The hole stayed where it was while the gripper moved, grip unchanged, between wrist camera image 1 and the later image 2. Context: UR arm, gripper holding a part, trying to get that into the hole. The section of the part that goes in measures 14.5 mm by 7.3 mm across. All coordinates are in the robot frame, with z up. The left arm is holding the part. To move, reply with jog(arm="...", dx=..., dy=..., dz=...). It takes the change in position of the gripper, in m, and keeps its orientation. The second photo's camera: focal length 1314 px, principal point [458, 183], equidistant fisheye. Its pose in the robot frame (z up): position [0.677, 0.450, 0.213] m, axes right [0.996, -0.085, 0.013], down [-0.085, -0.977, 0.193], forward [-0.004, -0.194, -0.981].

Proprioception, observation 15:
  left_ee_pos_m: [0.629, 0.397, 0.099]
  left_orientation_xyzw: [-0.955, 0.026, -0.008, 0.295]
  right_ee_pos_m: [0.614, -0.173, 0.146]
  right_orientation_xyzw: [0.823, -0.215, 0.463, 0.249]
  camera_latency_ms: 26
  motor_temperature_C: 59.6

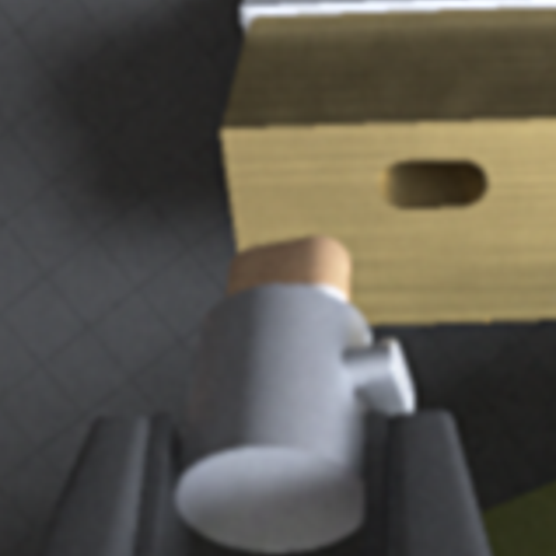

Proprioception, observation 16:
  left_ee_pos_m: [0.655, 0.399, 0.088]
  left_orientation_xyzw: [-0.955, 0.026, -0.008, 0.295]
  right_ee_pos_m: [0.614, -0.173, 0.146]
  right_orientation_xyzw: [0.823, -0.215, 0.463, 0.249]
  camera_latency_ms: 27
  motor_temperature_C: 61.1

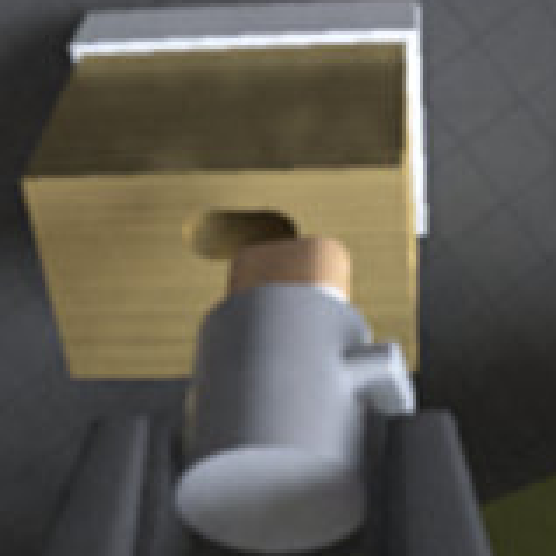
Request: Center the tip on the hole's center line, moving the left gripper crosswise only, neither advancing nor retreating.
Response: jog(arm="left", dx=-0.009, dy=-0.008, dz=-0.003)
